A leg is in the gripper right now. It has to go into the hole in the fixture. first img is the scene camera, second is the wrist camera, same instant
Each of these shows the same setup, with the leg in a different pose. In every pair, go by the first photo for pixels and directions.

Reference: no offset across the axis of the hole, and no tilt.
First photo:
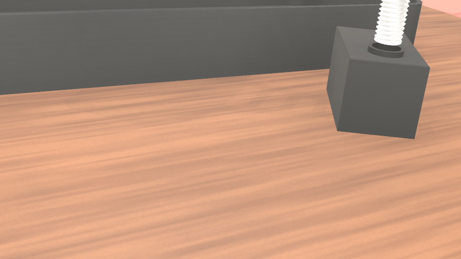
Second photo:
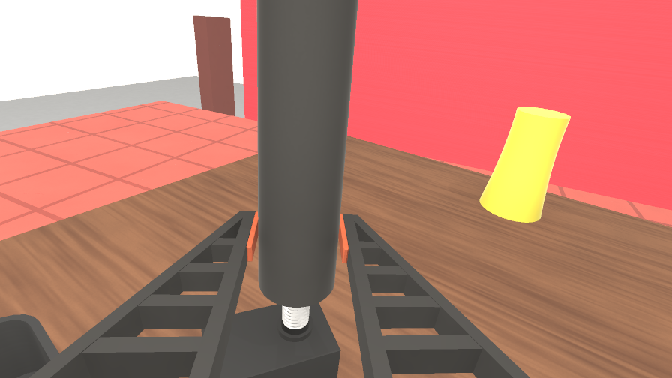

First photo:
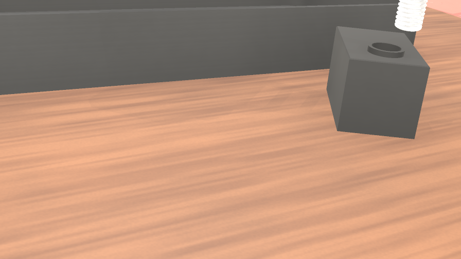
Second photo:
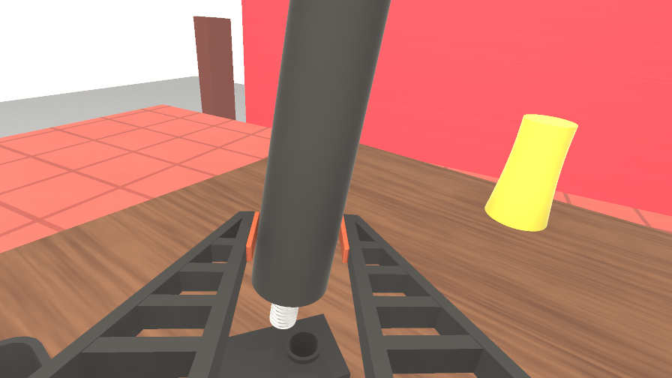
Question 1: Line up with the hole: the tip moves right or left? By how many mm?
Left, 6.0 mm
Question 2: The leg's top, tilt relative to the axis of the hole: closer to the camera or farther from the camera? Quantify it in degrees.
Closer, 7 deg

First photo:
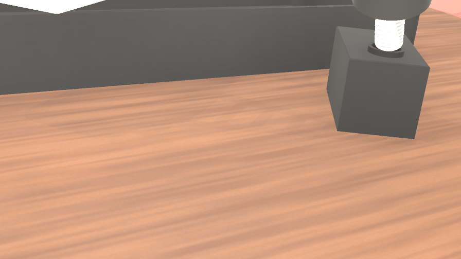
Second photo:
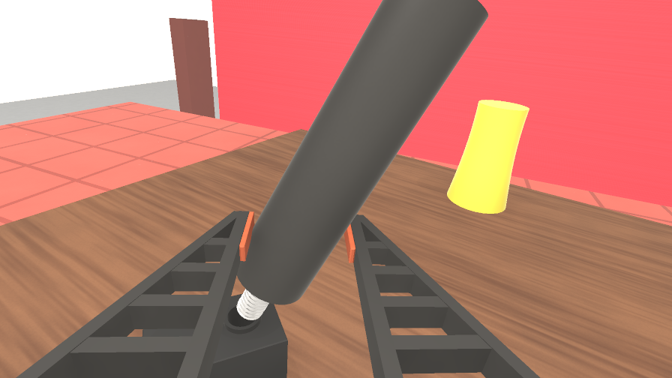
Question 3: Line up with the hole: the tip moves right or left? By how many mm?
Left, 0.5 mm
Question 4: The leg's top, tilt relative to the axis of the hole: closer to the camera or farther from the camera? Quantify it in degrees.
Closer, 24 deg

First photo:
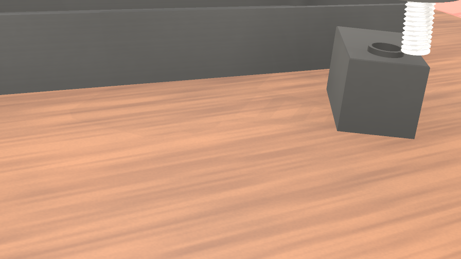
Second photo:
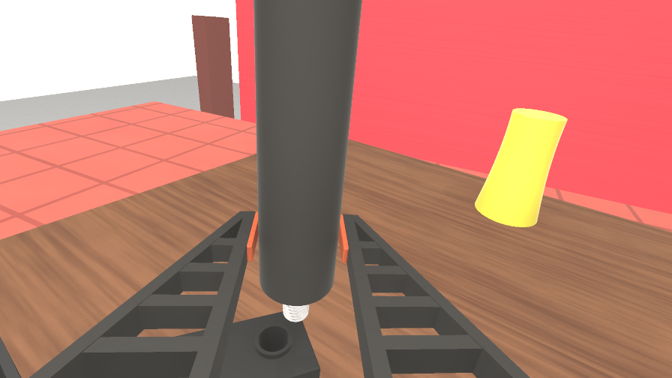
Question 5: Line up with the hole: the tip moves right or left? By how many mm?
Left, 9.9 mm
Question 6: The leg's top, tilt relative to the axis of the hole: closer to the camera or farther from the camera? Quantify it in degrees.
0 deg

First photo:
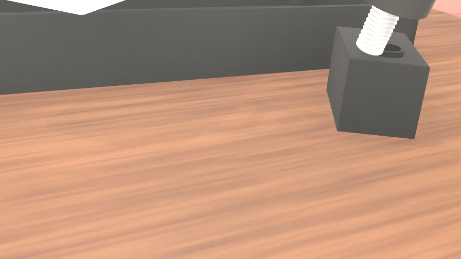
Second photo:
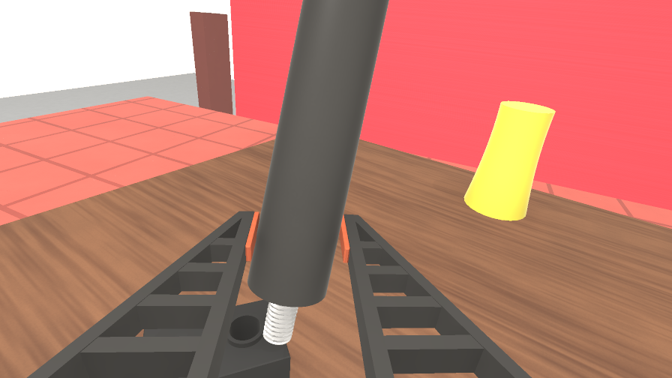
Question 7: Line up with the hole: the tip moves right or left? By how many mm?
Right, 5.8 mm
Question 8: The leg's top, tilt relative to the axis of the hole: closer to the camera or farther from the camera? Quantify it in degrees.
Closer, 11 deg

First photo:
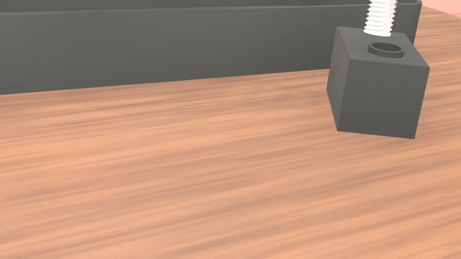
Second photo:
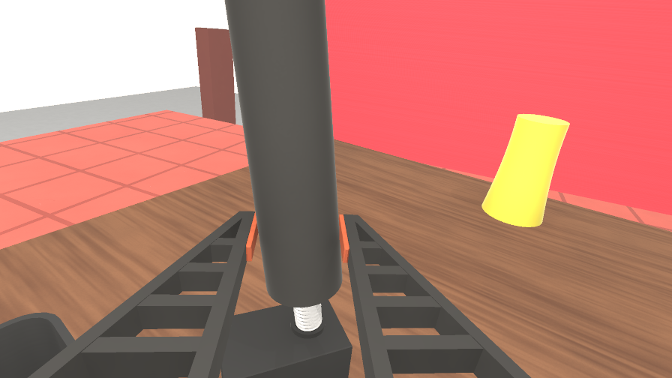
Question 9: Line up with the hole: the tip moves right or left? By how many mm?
Right, 4.1 mm
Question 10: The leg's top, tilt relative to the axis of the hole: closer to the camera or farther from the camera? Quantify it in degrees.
Farther, 7 deg
